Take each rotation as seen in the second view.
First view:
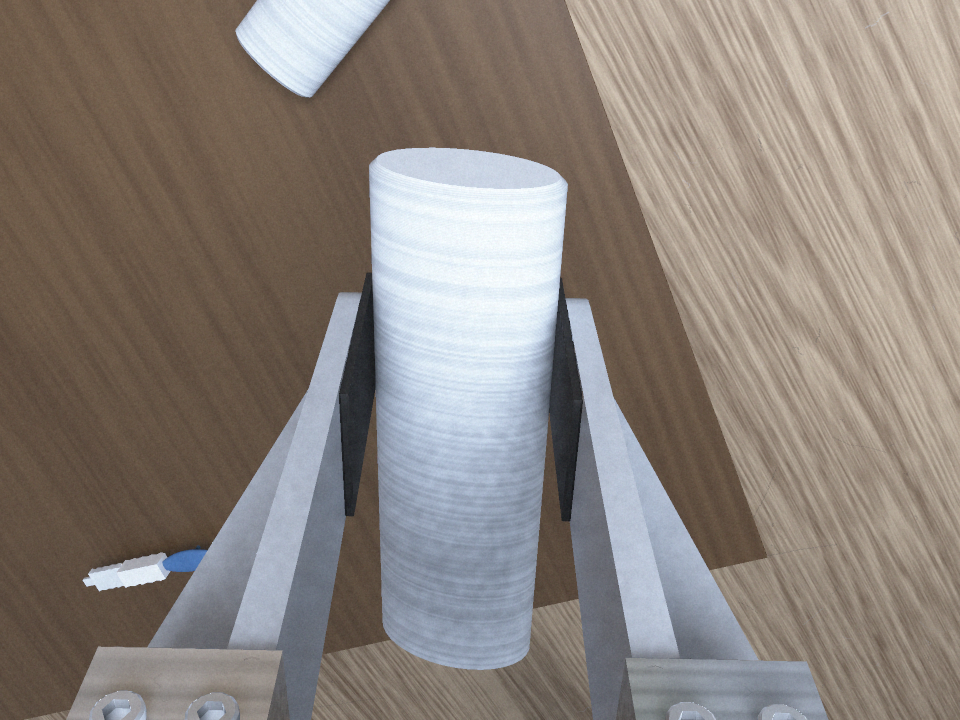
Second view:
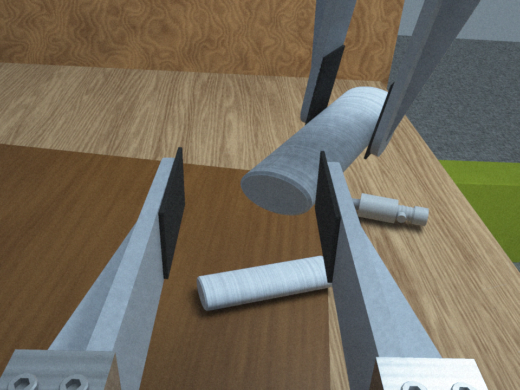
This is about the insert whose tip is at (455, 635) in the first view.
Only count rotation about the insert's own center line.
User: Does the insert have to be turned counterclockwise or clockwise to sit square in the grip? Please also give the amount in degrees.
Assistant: Clockwise, 16.0 degrees
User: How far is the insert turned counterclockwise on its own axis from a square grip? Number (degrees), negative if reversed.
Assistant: 16.0
